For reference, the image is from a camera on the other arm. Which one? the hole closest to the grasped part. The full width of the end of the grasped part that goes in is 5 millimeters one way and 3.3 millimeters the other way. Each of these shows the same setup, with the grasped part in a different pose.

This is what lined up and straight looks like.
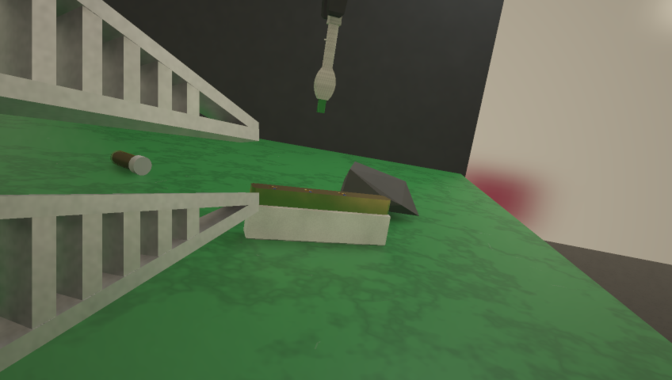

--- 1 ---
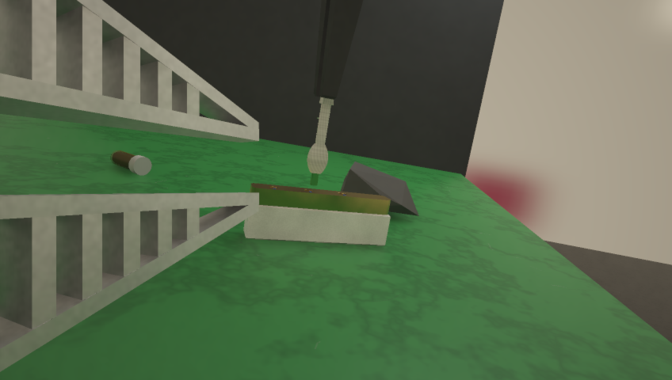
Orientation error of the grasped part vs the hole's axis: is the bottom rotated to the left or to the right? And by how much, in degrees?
0°
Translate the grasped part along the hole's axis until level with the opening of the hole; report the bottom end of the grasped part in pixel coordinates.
(312, 190)
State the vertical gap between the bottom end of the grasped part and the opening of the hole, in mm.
4 mm

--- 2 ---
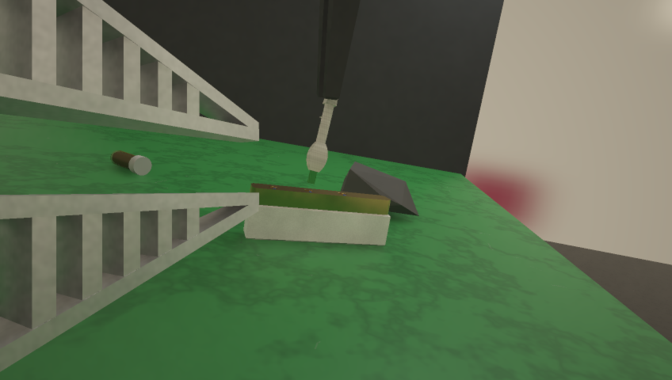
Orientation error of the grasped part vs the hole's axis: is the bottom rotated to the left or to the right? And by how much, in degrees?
left, 5°
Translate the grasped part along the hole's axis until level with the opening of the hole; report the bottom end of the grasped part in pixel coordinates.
(309, 190)
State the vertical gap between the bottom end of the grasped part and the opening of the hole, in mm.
5 mm

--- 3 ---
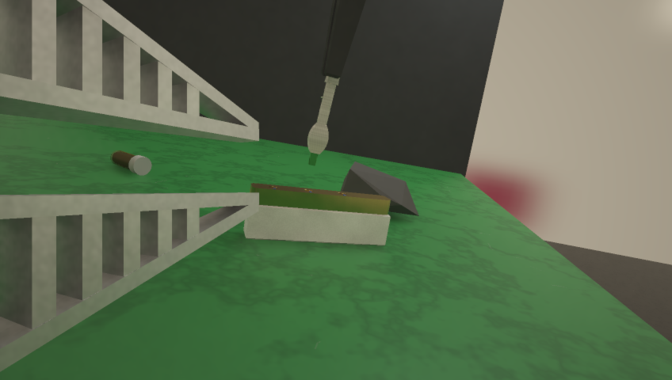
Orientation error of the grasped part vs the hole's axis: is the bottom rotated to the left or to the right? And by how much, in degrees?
left, 5°
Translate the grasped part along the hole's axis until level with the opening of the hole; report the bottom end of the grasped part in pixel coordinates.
(307, 189)
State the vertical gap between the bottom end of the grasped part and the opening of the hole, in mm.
18 mm

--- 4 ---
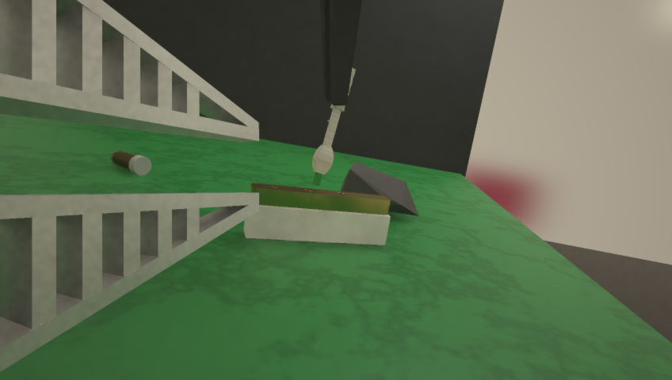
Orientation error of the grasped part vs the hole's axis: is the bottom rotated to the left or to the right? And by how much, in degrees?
left, 7°
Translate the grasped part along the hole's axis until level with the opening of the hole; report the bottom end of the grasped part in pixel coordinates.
(315, 189)
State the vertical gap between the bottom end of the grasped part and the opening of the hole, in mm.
3 mm
